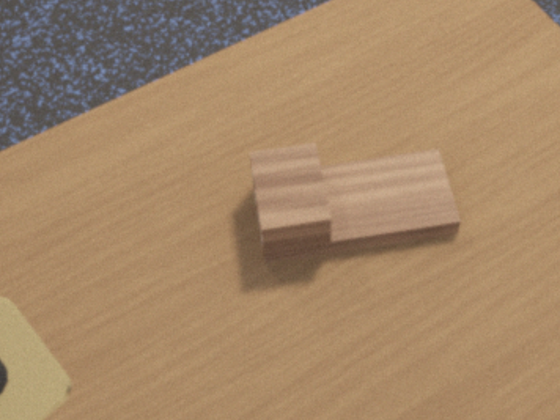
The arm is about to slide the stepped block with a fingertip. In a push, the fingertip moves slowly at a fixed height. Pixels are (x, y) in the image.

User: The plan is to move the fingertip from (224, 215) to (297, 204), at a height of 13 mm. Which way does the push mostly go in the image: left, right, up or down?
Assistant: right

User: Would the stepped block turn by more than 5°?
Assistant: No.
